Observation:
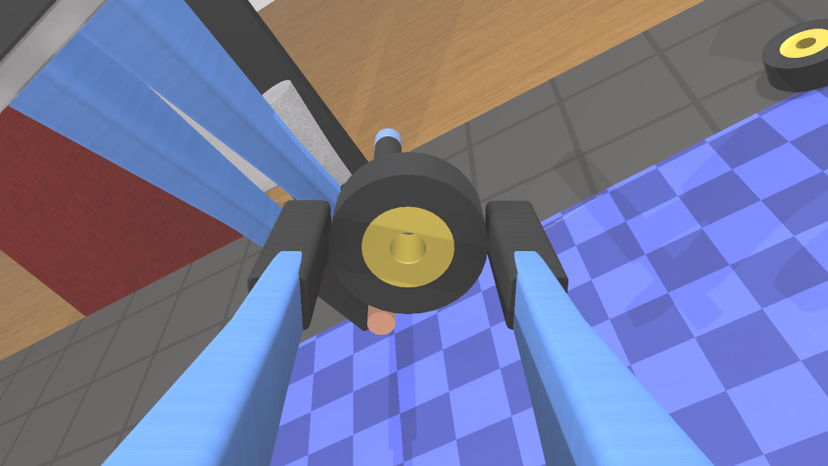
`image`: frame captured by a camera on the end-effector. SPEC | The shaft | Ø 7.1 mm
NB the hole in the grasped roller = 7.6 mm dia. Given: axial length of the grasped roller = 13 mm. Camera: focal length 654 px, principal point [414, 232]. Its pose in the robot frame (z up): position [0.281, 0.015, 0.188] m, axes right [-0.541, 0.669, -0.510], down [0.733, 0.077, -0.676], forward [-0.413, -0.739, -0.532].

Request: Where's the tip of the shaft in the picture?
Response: [381, 323]
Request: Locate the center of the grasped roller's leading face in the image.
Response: [408, 219]
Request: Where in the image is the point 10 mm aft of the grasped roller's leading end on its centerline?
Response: [408, 241]
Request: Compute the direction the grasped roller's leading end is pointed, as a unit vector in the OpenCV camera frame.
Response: [0.00, -0.48, 0.88]
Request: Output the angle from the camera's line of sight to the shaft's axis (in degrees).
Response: 37°
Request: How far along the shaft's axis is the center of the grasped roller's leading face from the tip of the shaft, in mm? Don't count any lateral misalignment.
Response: 4 mm
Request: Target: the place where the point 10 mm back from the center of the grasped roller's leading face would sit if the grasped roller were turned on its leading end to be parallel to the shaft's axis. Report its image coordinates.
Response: [409, 241]
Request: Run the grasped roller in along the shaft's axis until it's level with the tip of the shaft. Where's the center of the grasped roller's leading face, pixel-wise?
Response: [408, 212]
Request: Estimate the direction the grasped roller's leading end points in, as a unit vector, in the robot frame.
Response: [-0.71, -0.69, -0.15]
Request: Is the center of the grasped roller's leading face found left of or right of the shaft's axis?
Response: right
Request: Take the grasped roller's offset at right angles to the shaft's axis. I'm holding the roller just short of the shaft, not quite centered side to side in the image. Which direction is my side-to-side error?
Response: Rightward.
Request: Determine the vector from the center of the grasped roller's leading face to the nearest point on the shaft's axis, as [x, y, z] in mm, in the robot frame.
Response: [17.9, -13.9, -23.5]
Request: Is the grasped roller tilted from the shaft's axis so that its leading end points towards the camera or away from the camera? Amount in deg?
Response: away, 1°
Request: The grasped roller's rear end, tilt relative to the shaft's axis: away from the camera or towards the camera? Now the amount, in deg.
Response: towards, 1°
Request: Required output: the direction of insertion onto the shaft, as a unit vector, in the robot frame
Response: [-0.71, -0.70, -0.13]
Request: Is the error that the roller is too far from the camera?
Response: No
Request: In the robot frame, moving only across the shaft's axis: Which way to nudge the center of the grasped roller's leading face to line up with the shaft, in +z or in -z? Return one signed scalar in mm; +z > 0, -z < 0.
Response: -23
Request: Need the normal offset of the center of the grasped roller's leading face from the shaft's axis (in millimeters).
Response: 33 mm
